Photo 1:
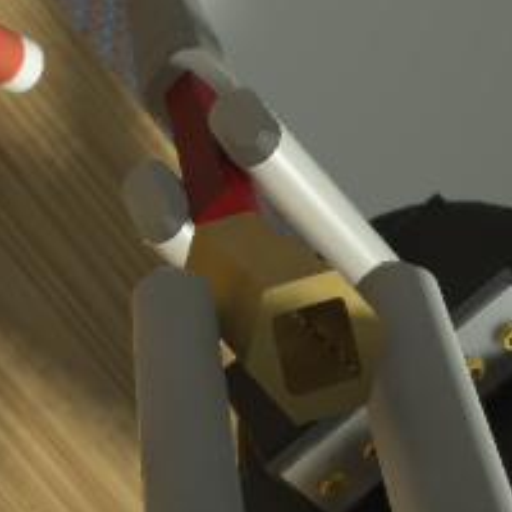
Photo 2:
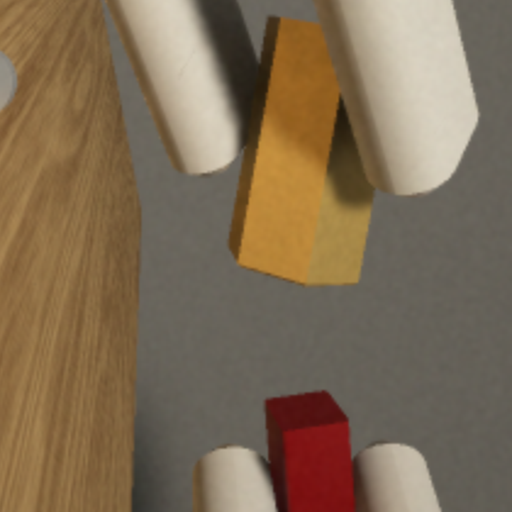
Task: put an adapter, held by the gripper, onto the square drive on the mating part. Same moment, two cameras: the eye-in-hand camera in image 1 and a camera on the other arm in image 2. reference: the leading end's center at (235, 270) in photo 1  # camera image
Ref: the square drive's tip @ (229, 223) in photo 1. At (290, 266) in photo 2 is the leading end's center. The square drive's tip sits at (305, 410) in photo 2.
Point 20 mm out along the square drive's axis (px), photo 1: (257, 314)
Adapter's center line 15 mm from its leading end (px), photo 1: (284, 316)
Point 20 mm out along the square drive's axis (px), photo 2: (289, 200)
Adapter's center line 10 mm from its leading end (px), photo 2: (308, 161)
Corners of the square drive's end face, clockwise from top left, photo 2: (262, 399), (326, 389), (350, 421), (282, 431)
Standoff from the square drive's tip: 13.2 mm
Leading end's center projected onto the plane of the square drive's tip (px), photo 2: (300, 402)
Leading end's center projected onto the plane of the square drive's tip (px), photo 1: (219, 214)
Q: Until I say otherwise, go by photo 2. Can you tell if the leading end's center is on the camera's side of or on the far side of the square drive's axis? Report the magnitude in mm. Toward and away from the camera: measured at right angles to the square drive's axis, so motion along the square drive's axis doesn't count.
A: 1.5 mm to the far side
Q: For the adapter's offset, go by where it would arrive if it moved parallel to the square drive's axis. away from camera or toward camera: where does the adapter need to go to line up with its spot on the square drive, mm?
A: toward camera, 1.5 mm
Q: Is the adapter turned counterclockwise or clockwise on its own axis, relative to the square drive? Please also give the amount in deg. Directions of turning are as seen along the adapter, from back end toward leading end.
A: 35 deg clockwise
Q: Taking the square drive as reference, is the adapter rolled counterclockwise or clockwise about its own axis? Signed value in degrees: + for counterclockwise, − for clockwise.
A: -35
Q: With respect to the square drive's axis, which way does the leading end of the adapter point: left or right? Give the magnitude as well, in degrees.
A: 14 deg left
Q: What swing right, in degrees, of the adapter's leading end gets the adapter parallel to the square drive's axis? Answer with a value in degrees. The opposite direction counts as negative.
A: 14
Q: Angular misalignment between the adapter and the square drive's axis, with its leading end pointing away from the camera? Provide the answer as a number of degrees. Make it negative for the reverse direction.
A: -6
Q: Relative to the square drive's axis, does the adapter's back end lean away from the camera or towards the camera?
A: Away
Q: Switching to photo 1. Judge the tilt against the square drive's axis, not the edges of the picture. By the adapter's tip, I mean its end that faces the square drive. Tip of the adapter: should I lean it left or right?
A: Right.
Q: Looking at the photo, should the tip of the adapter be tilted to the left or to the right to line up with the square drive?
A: To the right.
